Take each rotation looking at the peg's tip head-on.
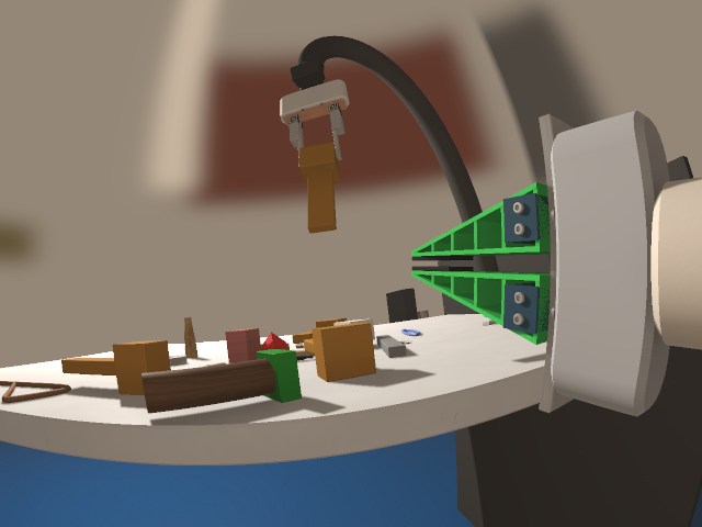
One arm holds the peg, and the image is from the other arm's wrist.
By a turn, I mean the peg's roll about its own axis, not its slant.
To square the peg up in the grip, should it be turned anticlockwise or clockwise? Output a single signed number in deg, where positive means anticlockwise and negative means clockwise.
7
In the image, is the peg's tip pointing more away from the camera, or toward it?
toward
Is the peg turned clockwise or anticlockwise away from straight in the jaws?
clockwise
